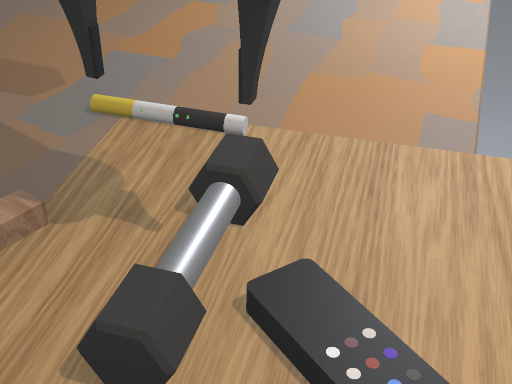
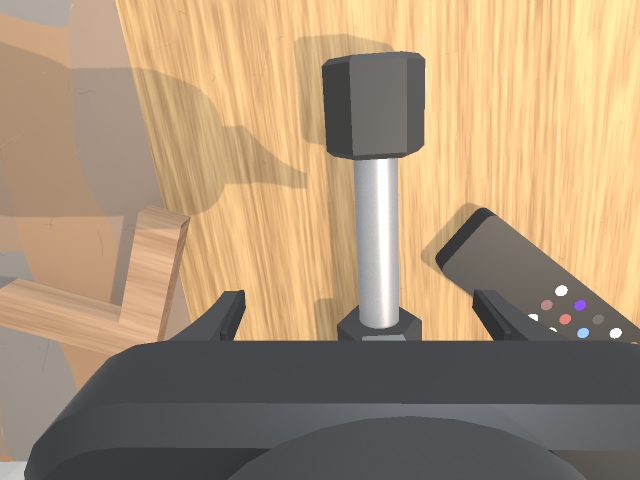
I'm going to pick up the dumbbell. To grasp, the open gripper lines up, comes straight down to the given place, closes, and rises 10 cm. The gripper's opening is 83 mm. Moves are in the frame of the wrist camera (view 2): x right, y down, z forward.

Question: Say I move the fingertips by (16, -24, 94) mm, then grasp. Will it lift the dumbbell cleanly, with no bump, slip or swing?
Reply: Yes

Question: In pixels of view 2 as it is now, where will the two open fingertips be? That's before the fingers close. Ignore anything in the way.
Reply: (300, 235) and (443, 235)
